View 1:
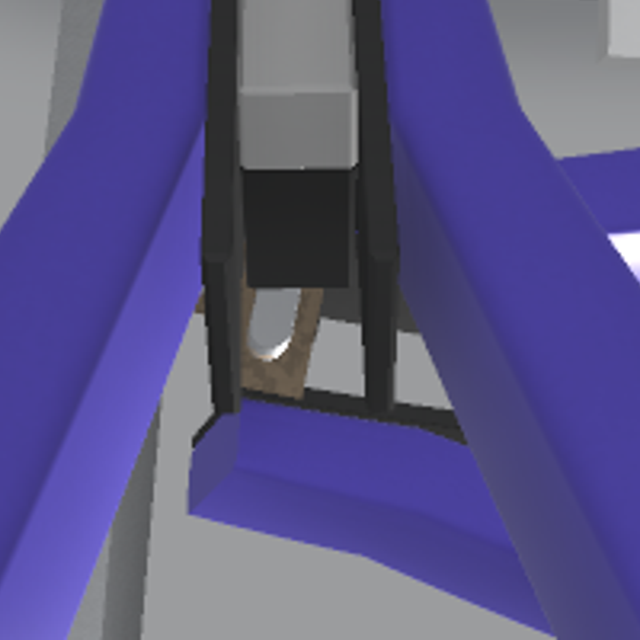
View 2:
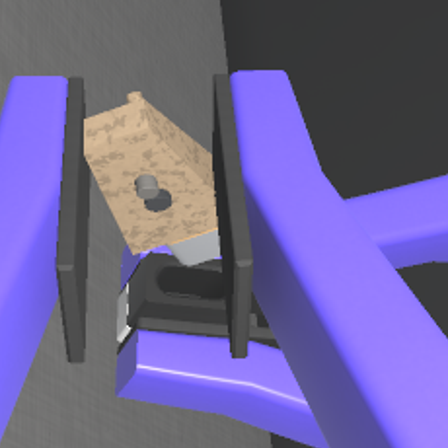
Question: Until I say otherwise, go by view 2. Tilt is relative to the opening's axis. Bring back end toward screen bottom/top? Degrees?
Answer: Toward screen bottom, 3°

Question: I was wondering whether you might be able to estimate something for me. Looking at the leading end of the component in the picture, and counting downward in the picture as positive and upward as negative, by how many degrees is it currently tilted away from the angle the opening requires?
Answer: +3°

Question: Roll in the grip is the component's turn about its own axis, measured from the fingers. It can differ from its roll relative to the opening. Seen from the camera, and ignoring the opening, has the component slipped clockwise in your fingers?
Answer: No

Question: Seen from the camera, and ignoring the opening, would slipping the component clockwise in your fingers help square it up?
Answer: Yes

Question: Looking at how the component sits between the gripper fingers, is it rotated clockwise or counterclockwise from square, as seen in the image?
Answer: Counterclockwise

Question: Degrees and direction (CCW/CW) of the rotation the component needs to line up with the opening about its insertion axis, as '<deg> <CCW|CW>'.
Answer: 11 CW

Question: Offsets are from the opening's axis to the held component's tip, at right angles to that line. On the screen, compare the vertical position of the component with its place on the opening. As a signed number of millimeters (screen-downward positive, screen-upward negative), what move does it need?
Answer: +2 mm

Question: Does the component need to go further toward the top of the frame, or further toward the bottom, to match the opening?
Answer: Further toward the bottom

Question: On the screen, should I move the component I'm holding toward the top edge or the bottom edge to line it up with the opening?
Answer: bottom

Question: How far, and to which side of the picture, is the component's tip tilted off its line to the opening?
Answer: 35° to the right

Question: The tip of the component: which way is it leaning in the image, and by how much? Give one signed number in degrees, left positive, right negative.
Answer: -35°

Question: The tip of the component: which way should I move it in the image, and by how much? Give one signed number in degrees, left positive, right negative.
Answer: 35°
